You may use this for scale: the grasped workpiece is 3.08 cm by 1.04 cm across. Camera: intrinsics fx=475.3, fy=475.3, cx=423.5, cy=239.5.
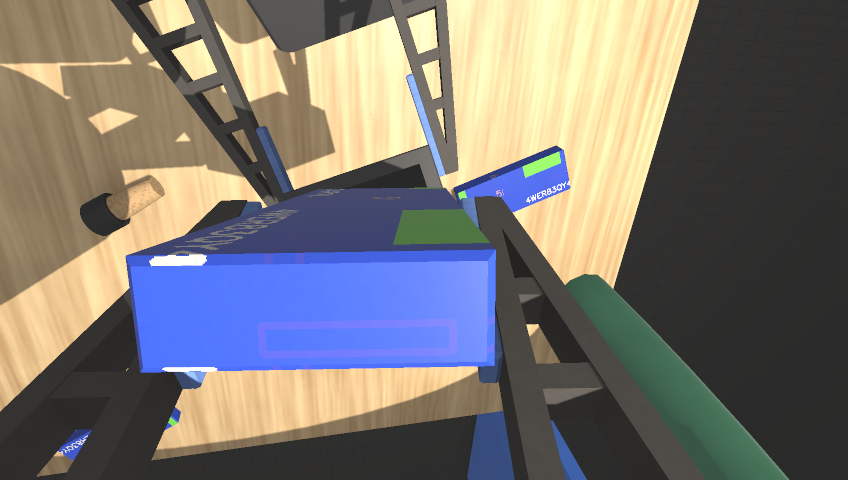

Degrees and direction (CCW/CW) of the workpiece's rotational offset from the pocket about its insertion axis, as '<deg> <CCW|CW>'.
18 CW
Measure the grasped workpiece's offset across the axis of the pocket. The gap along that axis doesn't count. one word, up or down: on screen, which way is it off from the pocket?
up
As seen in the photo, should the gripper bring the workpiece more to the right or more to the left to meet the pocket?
It should bring it more to the left.
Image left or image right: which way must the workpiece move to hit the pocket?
Image left
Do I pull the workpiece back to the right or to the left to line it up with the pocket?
left
